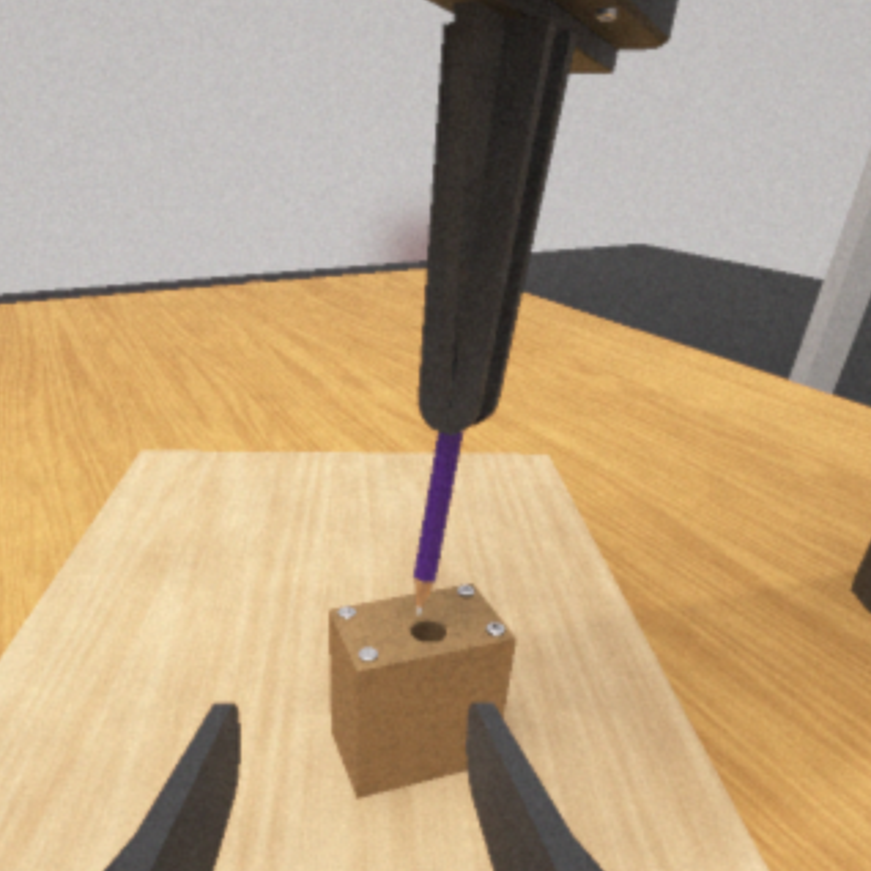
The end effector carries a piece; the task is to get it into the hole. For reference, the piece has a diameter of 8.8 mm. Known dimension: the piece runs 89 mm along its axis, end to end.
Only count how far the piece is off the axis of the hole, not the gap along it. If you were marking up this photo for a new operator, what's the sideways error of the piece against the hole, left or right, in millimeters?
Left, 4 mm
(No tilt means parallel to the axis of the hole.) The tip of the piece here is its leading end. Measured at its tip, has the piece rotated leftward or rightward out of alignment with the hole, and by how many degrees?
Leftward, 6°
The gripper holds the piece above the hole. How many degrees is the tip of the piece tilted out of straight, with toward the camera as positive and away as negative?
+10°
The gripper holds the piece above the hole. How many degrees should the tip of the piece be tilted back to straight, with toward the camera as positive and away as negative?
-10°
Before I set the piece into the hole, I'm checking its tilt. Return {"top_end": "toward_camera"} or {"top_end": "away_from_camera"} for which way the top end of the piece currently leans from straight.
{"top_end": "away_from_camera"}
